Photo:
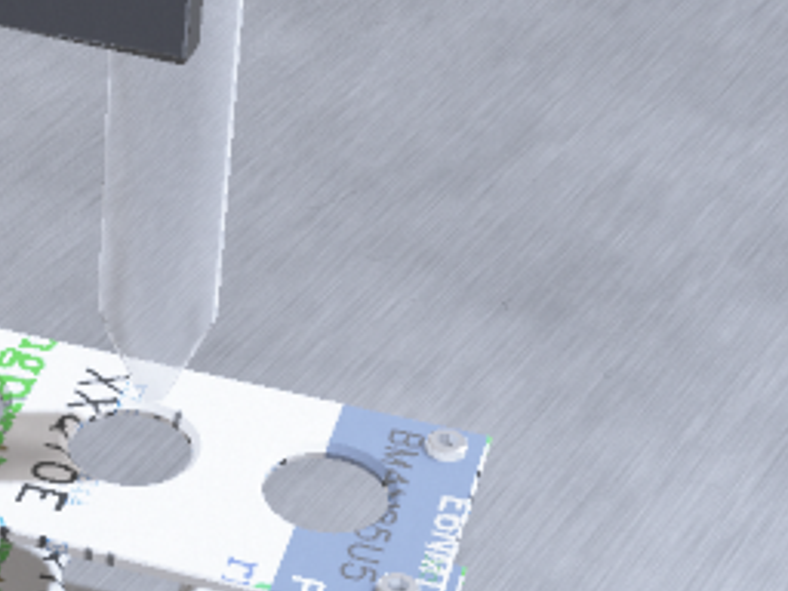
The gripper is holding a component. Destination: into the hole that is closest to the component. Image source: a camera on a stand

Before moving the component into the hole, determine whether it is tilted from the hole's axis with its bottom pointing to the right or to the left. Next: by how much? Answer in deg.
1° right
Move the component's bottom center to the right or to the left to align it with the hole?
Left
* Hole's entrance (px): [130, 441]
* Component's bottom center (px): [152, 393]
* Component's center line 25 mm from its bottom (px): [161, 244]
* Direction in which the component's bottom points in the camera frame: [0.01, 0.76, 0.65]
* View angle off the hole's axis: 52°
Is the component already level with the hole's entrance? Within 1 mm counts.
No
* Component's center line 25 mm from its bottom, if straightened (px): [163, 243]
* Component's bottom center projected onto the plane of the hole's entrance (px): [148, 446]
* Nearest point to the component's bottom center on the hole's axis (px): [134, 389]
